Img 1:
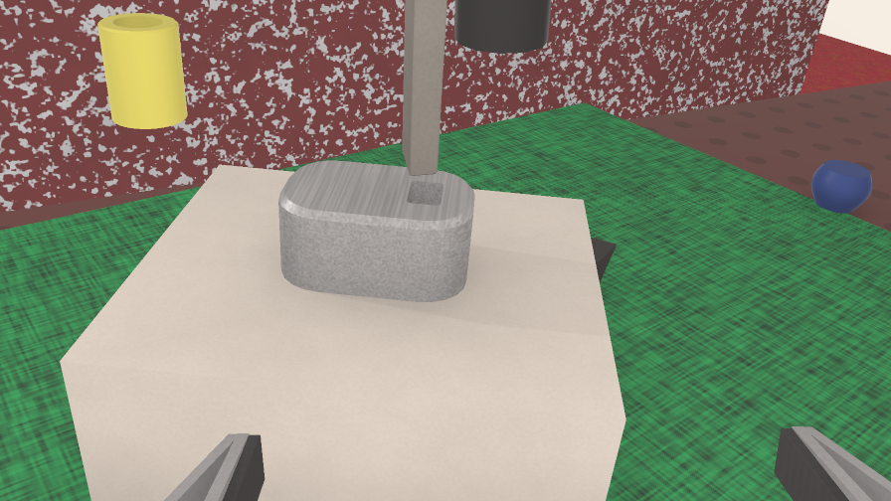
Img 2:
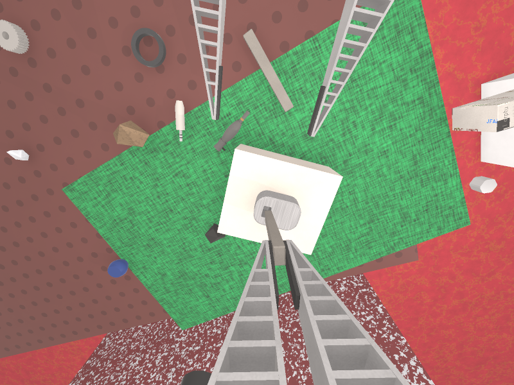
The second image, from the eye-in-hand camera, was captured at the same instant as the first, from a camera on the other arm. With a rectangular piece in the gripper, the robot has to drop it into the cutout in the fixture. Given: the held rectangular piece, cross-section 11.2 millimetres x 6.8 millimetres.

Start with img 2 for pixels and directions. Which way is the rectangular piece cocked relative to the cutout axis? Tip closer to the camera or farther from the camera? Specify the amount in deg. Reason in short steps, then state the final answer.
If it were straight, the rectangular piece would be seen about 26° from end-on
It's seen about 15° from end-on
Its rear end leans 26 - 15 = 11° closer to the camera, so its tip points farther from the camera
Final answer: farther, 11°
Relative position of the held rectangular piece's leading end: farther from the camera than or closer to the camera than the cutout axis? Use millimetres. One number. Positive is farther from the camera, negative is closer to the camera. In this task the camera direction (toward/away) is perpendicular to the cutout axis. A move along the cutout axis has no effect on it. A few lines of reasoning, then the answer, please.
Img 2: tip at [268, 215], cutout at [266, 212]
Img 1: tip at [419, 163], cutout at [425, 192]
Let g be the gap along the axis, d the offset away from img 2's camera, and s the offset to the right in img 2
s ≈ 2.0 mm
In img 2 it looks 3.8 mm out along the axis: 0.42 g + 0.91 d - 0.01 s = 3.8
In img 1 it looks 7.1 mm out along the axis: 0.9 g + 0.43 d - 0.09 s = 7.1
Solving: g = 7.8 mm, d = 0.6 mm
Final answer: 0.6
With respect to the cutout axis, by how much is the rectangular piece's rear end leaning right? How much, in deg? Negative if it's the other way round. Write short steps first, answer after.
Tip at [268, 215]
50 mm back along its center line: [272, 232]
If it were straight, that would be at [269, 244]
The difference has a component of 4.0 px right
At about 1.33 px/mm, that's 4.0 / 1.33 = 3.0 mm
Its rear end leans asin(3.0 / 50) = 3° that way, so its tip points left
Final answer: 3
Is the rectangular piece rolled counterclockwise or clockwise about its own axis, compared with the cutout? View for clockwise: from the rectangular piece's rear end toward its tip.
counterclockwise
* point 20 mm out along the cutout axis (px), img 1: [430, 116]
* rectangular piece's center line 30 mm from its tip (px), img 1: [423, 50]
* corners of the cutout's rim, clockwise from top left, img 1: [411, 180], [444, 183], [440, 205], [406, 202]
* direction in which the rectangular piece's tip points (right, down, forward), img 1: [-0.05, 0.74, 0.67]
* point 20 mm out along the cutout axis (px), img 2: [266, 221]
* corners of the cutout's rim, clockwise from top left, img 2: [263, 205], [271, 207], [268, 218], [260, 216]
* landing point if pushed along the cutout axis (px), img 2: [268, 212]
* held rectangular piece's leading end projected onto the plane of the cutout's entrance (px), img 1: [417, 191]
